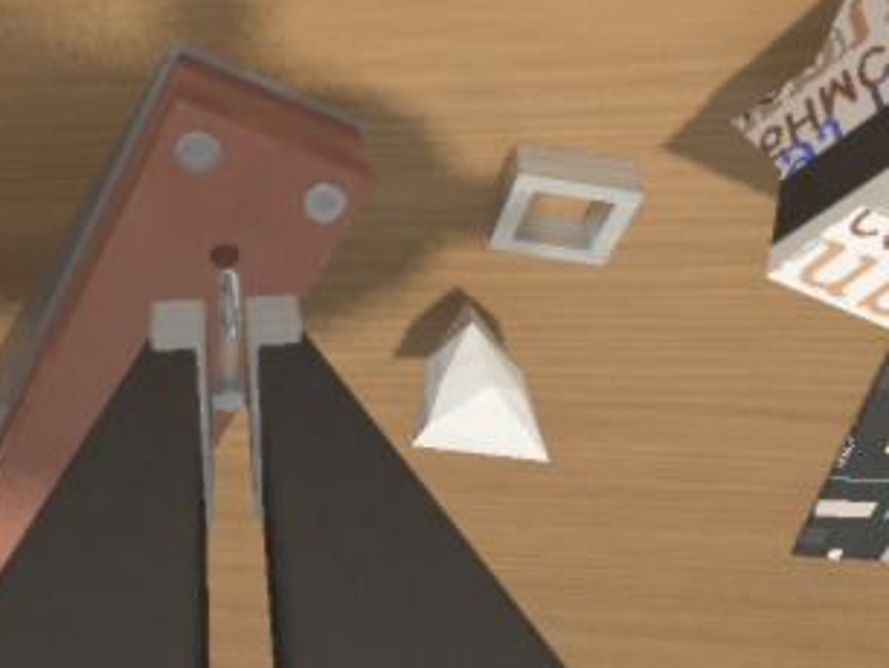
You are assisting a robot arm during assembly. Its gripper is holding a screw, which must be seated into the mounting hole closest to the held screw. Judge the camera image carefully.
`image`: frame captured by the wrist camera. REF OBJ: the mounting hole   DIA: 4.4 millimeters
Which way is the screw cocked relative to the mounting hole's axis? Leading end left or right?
right
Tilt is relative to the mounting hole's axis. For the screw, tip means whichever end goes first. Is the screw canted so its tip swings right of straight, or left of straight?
Right
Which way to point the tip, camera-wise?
Away from the camera.
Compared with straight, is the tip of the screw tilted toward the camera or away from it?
The tip is tilted 21° toward the camera.
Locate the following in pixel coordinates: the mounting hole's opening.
(224, 255)
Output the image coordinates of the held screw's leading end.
(228, 275)
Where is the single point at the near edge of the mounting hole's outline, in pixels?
(224, 243)
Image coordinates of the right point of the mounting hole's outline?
(239, 254)
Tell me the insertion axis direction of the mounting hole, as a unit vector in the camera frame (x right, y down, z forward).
[-0.06, -0.46, 0.89]
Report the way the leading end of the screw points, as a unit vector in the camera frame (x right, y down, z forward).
[-0.02, -0.75, 0.67]
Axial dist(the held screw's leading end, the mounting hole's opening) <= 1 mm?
no
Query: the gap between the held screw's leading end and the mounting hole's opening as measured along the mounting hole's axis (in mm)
6.5 mm
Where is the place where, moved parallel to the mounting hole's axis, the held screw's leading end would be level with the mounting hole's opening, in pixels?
(227, 251)
